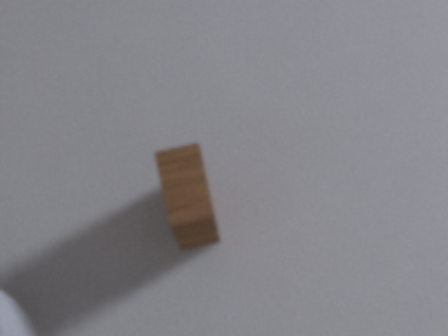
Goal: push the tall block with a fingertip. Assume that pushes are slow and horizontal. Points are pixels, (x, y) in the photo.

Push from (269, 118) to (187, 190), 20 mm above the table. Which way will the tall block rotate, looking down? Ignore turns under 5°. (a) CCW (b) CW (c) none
a
